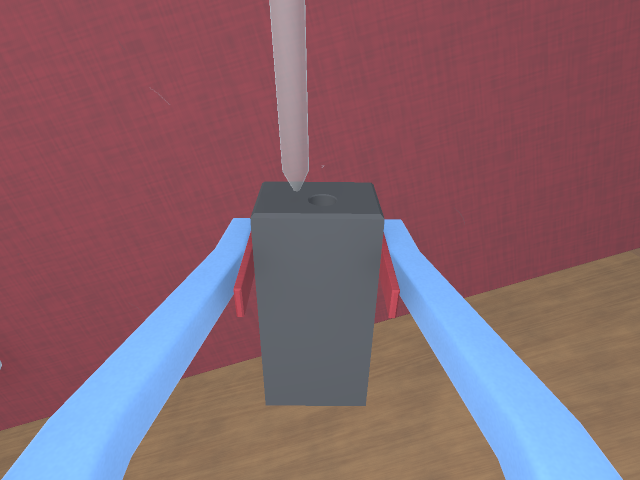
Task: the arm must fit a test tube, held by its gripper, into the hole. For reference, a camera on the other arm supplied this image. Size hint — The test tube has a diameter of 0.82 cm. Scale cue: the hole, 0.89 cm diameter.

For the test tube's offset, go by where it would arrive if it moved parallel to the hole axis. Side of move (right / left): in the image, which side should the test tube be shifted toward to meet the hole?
Right

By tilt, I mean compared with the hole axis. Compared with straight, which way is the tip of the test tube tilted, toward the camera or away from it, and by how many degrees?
Away from the camera, 13°

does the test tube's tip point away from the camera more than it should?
yes

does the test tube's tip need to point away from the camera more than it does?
no
